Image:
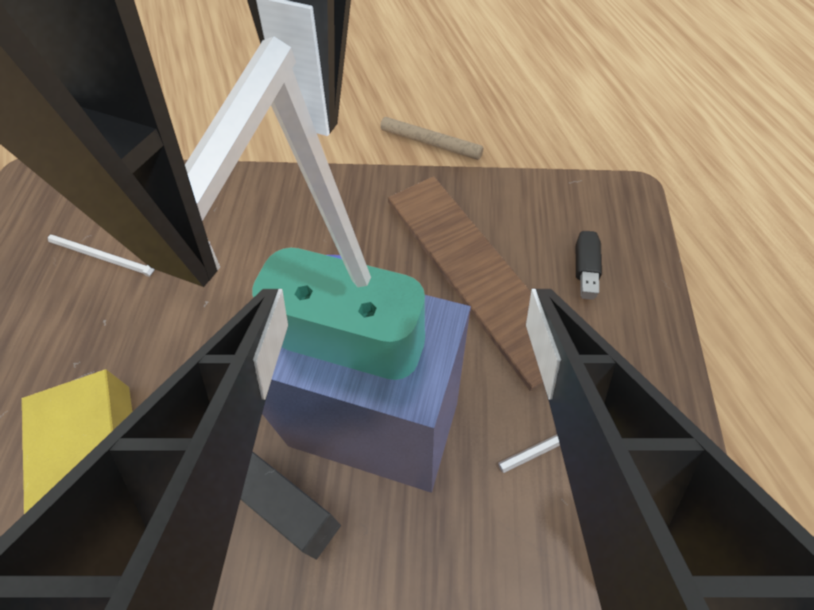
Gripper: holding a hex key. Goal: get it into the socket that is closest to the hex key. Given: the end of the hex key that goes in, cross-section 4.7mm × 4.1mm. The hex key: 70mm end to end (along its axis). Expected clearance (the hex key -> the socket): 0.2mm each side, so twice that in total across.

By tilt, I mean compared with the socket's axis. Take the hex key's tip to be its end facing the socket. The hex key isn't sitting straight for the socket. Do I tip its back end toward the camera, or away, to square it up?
Away
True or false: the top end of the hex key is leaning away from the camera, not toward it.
False
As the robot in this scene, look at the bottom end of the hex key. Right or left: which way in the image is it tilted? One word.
right
